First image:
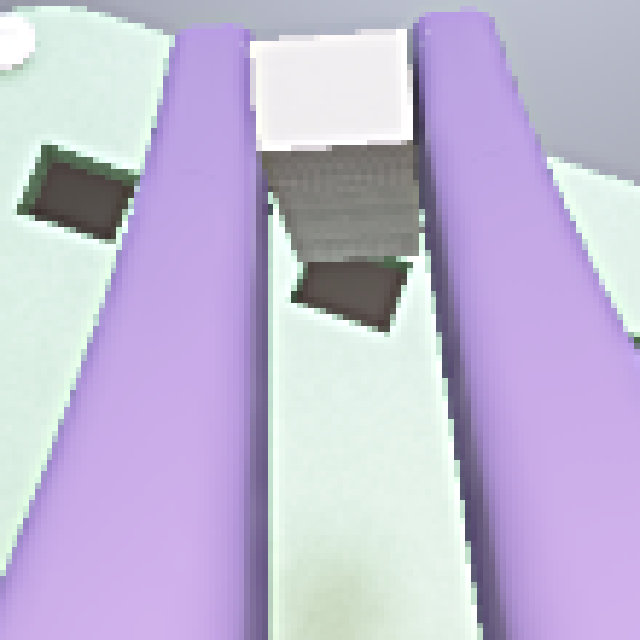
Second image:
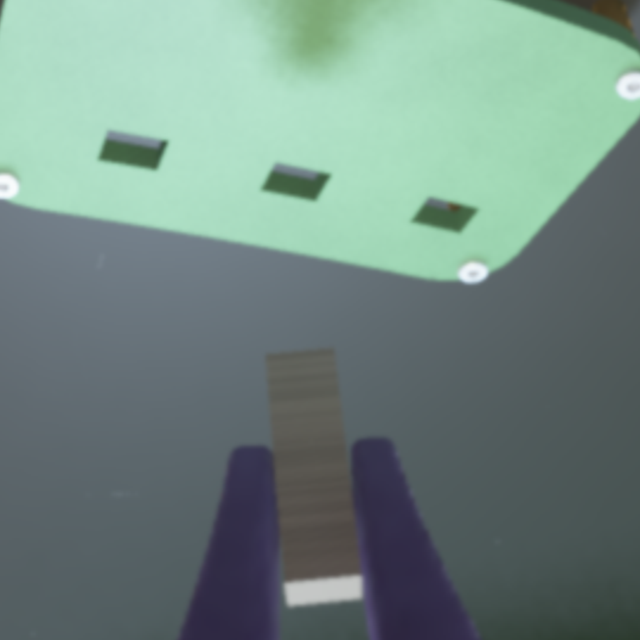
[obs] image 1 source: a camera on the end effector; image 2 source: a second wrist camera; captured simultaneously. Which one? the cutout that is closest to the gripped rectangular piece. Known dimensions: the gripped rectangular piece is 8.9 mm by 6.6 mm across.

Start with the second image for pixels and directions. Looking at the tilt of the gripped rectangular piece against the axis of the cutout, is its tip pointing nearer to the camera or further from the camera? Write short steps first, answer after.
If it were straight, the gripped rectangular piece would be seen about 58° from end-on
It's seen about 55° from end-on
Its back end leans 58 - 55 = 3° nearer to the camera, so its tip points further from the camera
Final answer: Further
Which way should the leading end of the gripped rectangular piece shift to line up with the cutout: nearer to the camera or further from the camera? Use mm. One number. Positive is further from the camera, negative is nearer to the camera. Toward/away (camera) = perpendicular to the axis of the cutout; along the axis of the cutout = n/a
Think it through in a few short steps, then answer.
The second image: tip at [300, 365], cutout at [295, 182]
The first image: tip at [356, 214], cutout at [351, 281]
Let g be the gap along the axis, d the offset away from the second image's camera, and s the offset to the right in the second image
s ≈ -0.7 mm
In the second image it looks 23.9 mm out along the axis: 0.75 g + 0.66 d = 23.9
In the first image it looks 4.8 mm out along the axis: 0.25 g + 0.97 d = 4.8
Solving: g = 35.6 mm, d = -4.2 mm
Final answer: 4.2
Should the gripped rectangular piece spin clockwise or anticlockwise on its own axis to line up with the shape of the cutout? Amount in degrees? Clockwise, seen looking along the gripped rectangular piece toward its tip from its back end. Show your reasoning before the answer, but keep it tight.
Across its tip, its midline runs from [266, 368] to [334, 362]
Matched to the cutout, that would run from [268, 360] to [332, 370]
So it's rolled about 23° anticlockwise
Final answer: Clockwise, 23°
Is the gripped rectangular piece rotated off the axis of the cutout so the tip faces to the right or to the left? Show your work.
Tip at [300, 365]
30 mm back along its center line: [322, 573]
If it were straight, that would be at [314, 580]
The difference has a component of 8.5 px to the right
At about 8.42 px/mm, that's 8.5 / 8.42 = 1.0 mm
Its back end leans asin(1.0 / 30) = 2° that way, so its tip points to the left
Final answer: Left
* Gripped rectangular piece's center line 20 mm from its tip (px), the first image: [342, 144]
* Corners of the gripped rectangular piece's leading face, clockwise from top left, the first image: [291, 174], [415, 164], [422, 254], [297, 264]
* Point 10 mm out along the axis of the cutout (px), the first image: [349, 251]
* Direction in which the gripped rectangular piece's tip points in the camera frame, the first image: [-0.03, 0.24, 0.97]
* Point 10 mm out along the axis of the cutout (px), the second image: [298, 233]
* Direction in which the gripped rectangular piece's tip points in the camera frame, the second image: [-0.13, -0.89, 0.45]
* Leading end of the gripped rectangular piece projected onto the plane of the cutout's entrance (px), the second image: [290, 164]
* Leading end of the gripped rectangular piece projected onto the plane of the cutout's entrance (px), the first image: [362, 328]
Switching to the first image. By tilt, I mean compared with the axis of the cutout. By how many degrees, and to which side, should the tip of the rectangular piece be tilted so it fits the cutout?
2° to the left
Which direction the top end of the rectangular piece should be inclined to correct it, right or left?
It should be inclined to the right.
